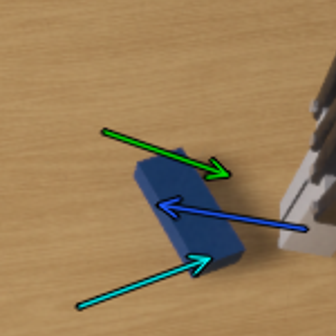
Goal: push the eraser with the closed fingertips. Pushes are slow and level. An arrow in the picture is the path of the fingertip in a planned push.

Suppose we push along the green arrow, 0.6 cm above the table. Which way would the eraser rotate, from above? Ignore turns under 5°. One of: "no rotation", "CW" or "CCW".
CW

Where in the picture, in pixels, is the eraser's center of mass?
[186, 211]

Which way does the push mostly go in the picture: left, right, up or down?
right

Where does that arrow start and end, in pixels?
From [104, 131] to [226, 174]
